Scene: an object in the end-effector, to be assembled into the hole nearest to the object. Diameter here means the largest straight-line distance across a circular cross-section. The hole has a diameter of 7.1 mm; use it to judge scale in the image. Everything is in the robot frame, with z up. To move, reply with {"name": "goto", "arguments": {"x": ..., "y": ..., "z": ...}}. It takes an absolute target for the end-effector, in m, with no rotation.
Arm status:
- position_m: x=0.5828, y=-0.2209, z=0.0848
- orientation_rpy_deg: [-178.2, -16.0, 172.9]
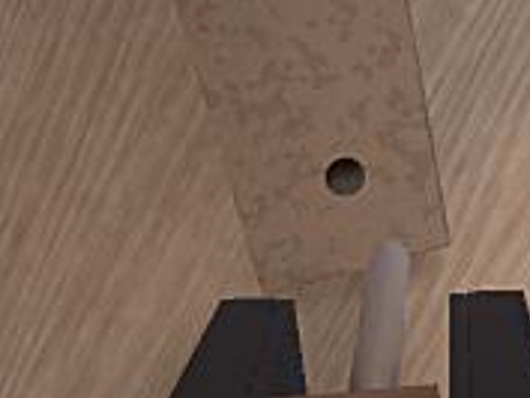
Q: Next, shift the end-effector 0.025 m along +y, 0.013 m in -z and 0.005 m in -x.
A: {"name": "goto", "arguments": {"x": 0.5778, "y": -0.1959, "z": 0.0718}}
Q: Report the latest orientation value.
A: [-178.2, -16.0, 172.9]
